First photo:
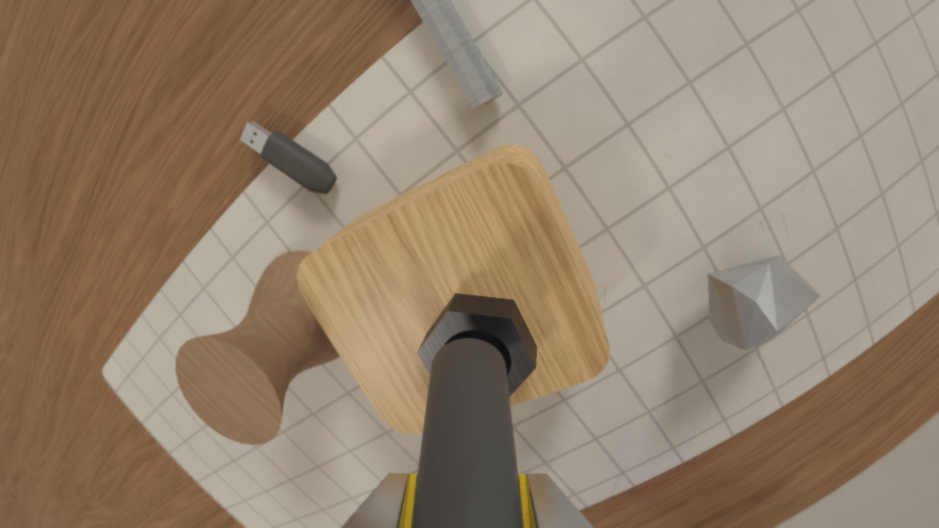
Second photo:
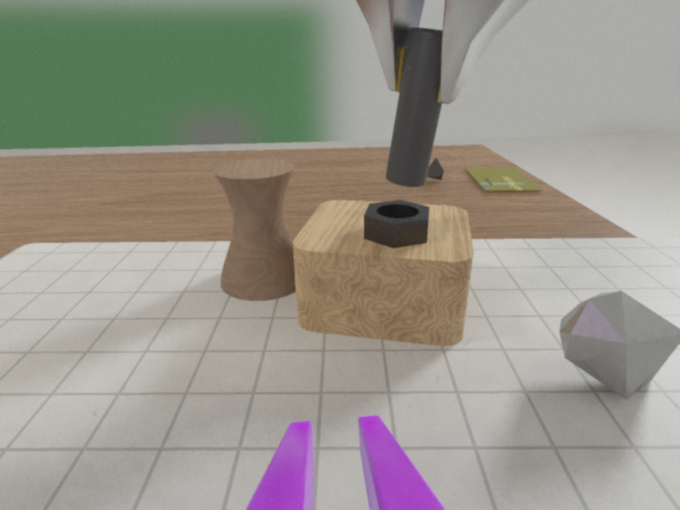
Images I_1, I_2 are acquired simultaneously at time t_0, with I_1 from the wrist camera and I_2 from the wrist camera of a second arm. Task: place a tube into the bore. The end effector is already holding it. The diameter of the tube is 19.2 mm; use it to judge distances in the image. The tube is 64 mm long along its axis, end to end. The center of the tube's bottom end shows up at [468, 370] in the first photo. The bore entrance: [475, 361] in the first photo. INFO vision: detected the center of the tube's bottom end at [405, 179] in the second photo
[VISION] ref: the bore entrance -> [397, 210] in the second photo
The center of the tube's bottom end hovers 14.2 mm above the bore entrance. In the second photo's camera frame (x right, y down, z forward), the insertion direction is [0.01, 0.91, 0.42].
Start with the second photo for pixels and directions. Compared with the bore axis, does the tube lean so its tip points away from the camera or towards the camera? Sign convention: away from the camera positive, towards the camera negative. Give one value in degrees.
4
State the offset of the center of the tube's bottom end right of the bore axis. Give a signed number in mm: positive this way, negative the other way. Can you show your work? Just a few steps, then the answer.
Tip at [405, 179], bore at [397, 210]
Gap along the axis ≈ 14.2 mm
Pushed straight in, it lands at [403, 207]
Its miss has a component of 6.2 px right
Scale that way ≈ 2.07 px/mm
Offset = 6.2 / 2.07 = 3.0 mm
Answer: 3.0
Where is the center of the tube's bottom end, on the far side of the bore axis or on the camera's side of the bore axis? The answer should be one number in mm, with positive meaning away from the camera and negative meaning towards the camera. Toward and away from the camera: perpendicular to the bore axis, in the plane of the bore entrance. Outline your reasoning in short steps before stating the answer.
The second photo: tip at [405, 179], bore at [397, 210]
The first photo: tip at [468, 370], bore at [475, 361]
Let g be the gap along the axis, d the offset away from the second photo's camera, and s the offset to the right in the second photo
s ≈ 3.0 mm
In the second photo it looks 15.1 mm out along the axis: 0.94 g + 0.34 d = 15.1
In the first photo it looks 2.9 mm out along the axis: 0.55 g - 0.62 d - 0.56 s = 2.9
Solving: g = 14.2 mm, d = 5.2 mm
Answer: 5.2
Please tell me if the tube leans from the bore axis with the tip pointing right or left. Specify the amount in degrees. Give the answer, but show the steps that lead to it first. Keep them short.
Tip at [405, 179]
50 mm back along its center line: [426, 67]
If it were straight, that would be at [411, 66]
The difference has a component of 15.2 px right
At about 2.38 px/mm, that's 15.2 / 2.38 = 6.4 mm
Its tail end leans asin(6.4 / 50) = 7° that way, so its tip points left
Answer: 7° left
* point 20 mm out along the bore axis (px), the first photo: [465, 402]
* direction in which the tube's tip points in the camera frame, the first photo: [0.00, -0.35, 0.94]
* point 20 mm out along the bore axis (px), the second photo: [399, 170]
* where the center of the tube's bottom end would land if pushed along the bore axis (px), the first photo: [476, 343]
